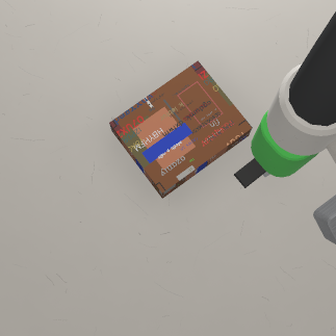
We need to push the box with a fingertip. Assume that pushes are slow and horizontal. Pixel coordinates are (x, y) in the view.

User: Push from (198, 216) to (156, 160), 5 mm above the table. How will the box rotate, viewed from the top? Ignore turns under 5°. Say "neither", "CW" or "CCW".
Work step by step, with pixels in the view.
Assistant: In the view, it goes mostly up.
The center of mass is at (180, 129).
The push's line passes left of the center of mass.
Pushing up, left of the center of mass, turns it clockwise.
Answer: CW
